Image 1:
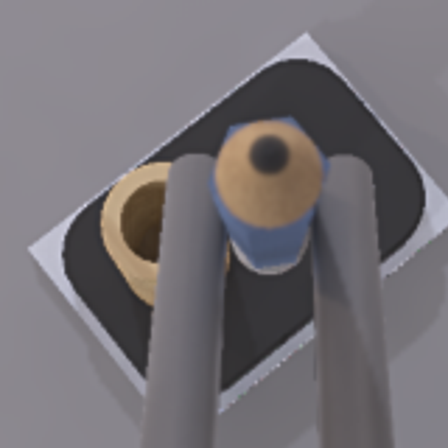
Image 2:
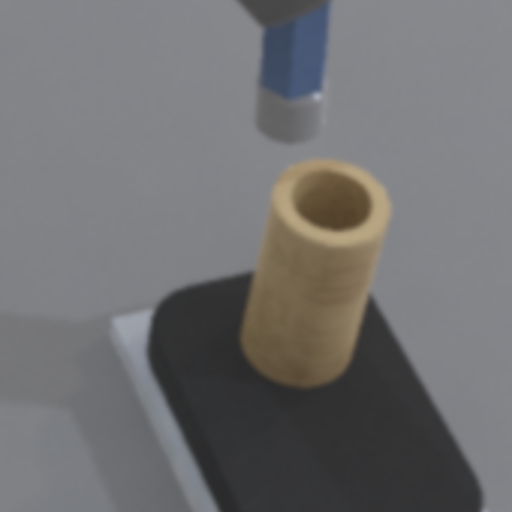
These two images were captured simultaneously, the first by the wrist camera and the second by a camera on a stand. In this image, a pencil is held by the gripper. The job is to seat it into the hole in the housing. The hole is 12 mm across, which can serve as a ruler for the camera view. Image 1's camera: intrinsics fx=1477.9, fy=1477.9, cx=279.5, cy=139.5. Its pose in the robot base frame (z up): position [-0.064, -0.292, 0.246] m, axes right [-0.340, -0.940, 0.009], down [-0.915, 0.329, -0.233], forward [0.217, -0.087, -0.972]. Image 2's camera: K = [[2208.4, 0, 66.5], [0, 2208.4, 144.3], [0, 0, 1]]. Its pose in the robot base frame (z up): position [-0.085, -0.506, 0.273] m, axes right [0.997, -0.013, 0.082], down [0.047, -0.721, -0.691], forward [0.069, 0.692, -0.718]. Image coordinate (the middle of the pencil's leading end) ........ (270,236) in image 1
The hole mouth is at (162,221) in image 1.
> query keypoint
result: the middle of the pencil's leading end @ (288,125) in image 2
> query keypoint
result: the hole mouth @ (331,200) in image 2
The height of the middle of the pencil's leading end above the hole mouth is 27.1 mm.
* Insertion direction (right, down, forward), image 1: [-0.01, 0.23, 0.97]
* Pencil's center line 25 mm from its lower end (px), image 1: (269,221)
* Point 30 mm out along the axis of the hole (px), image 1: (145,177)
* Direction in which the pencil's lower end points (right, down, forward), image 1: [-0.01, 0.13, 0.99]
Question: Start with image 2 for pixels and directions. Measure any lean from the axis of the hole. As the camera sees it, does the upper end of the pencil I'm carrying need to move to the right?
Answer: Yes
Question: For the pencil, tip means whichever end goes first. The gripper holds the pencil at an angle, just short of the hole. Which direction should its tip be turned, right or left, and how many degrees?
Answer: Left, 6 degrees
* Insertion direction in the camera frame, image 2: [-0.08, 0.69, 0.72]
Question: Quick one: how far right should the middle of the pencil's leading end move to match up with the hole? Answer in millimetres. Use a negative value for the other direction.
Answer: 8
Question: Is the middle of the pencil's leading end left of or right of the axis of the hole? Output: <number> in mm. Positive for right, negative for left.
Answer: -8
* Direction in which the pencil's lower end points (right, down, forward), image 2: [0.02, 0.72, 0.69]
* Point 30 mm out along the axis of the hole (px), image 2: (369,51)
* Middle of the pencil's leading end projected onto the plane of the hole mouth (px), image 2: (259,259)
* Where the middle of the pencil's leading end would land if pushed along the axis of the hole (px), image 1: (269,269)
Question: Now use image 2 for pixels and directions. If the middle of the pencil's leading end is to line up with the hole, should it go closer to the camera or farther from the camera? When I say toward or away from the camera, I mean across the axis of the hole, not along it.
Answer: Farther
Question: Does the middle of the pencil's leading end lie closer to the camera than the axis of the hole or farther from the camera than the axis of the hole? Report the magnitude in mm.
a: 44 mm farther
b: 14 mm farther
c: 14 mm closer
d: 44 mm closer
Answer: c
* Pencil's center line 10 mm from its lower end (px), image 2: (293,68)
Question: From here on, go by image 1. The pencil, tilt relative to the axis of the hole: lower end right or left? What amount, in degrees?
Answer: 0°
